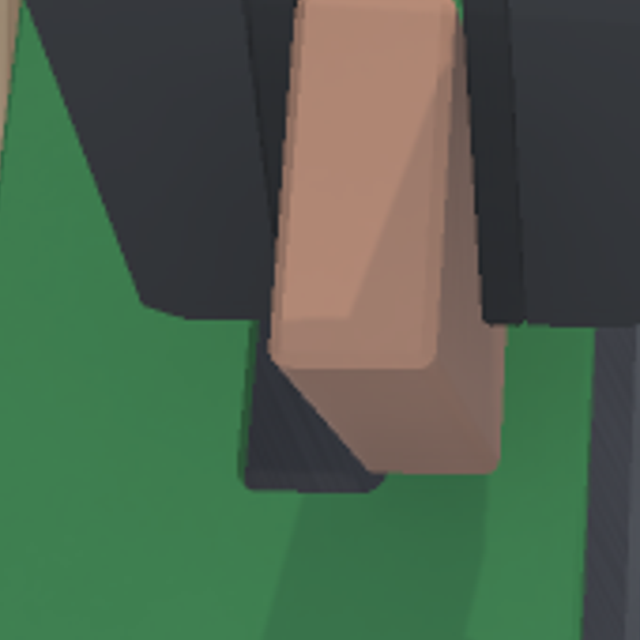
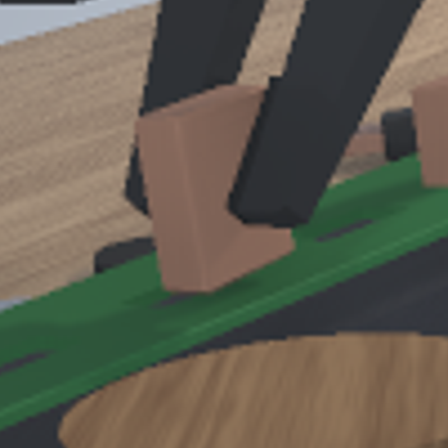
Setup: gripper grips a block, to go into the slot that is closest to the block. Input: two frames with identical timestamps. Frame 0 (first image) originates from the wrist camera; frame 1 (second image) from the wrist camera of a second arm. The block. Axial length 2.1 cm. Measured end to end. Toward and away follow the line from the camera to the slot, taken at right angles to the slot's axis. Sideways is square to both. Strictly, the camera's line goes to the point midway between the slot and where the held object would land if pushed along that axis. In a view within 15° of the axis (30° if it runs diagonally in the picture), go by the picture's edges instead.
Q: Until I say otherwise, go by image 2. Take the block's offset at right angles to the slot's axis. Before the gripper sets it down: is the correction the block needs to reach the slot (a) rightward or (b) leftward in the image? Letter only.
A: b

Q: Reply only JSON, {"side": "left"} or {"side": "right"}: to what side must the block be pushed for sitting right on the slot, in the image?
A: {"side": "left"}
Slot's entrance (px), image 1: (323, 327)
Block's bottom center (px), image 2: (230, 272)
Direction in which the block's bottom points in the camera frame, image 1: [0.01, 0.25, 0.97]
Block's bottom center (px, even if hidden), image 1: (440, 315)
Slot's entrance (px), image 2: (190, 285)
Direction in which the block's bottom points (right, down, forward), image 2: [0.19, 0.97, 0.15]
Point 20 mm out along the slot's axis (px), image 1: (228, 180)
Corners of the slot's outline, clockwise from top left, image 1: (263, 169), (409, 171), (386, 493), (234, 491)
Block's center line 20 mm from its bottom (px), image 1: (367, 181)
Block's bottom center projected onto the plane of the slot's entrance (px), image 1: (446, 327)
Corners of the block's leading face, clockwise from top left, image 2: (167, 292), (252, 252), (290, 253), (206, 294)
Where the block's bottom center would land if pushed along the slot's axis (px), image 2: (232, 287)

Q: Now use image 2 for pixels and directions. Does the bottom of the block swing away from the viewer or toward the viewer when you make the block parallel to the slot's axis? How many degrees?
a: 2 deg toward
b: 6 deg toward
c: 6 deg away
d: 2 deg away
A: a

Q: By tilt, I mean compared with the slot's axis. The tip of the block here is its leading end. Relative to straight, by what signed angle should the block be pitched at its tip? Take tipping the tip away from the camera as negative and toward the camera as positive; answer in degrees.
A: +2°

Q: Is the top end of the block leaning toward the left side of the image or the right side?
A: Left side

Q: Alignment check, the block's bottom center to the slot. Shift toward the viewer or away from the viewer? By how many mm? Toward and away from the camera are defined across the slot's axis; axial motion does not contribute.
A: Away, 4 mm
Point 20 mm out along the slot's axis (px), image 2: (165, 126)
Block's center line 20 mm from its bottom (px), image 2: (201, 111)
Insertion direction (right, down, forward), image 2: [0.16, 0.98, 0.11]
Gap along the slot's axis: 2 mm
